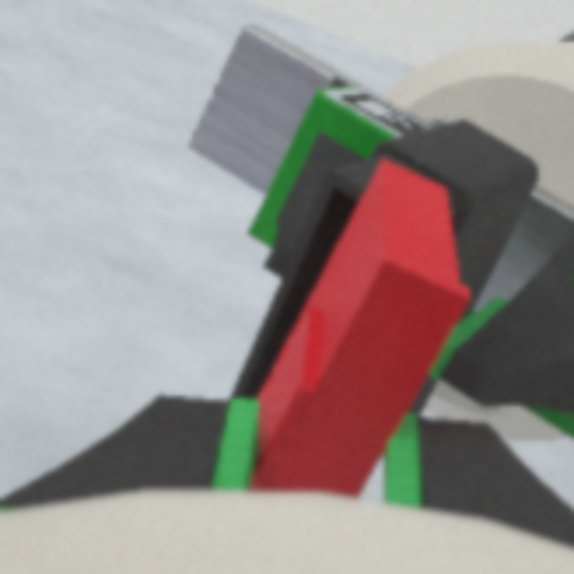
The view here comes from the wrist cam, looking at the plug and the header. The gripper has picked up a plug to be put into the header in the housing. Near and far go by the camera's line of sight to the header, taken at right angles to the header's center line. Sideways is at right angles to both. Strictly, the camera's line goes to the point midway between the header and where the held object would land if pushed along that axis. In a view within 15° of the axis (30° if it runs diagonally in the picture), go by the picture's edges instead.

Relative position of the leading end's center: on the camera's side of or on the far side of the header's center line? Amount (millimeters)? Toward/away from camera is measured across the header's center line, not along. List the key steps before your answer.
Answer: Leading end at (340, 313), header at (302, 340)
Gap along the axis ≈ 3.0 mm
Pushed straight in, it lands at (354, 306)
Its miss has a component of 62.3 px towards the camera
Scale that way ≈ 8.24 px/mm
Offset = 62.3 / 8.24 = 7.6 mm
So: 7.6 mm to the camera's side
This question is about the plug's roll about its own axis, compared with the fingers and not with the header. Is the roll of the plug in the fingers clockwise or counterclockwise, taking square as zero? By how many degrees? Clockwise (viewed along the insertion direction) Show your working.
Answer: Across its leading end, its midline runs from (309, 299) to (370, 327)
Square in the fingers, that would run from (306, 310) to (374, 316)
So it's rolled about 21° clockwise
So: 21° clockwise
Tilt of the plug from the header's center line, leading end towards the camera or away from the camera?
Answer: away
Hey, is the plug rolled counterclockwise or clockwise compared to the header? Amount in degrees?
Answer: 3° clockwise
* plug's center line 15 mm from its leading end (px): (335, 383)
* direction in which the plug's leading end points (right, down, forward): [0.02, -0.28, 0.96]
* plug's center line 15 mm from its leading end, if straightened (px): (257, 354)
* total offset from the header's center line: 7.6 mm
